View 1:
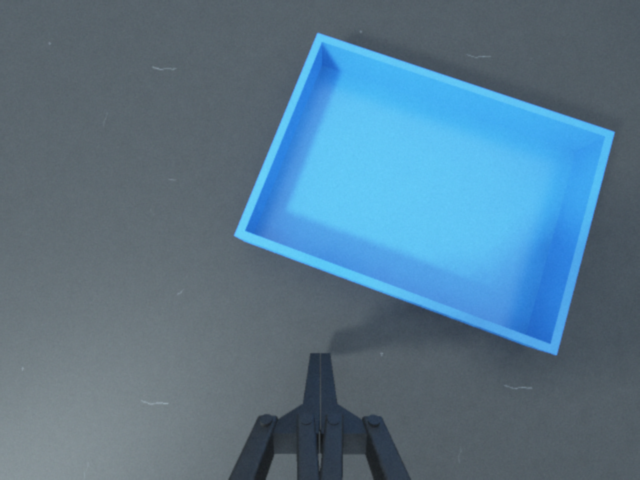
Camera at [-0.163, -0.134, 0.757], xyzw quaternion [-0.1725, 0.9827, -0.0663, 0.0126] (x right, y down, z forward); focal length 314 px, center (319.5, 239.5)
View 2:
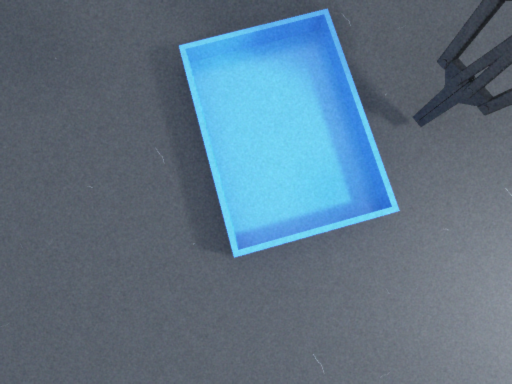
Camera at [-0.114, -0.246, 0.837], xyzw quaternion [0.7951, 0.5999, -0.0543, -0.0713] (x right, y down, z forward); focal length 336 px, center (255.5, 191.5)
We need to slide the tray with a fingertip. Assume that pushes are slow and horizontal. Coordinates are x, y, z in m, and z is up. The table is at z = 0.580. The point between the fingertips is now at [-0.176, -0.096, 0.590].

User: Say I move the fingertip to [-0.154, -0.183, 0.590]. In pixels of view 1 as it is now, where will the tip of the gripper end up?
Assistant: [335, 191]

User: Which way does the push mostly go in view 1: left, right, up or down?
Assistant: up

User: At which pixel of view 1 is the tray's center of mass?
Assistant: [418, 191]

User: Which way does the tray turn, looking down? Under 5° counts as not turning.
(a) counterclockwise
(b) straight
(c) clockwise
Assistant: c

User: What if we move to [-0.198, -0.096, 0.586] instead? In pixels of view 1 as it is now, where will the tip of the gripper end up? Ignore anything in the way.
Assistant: [360, 374]
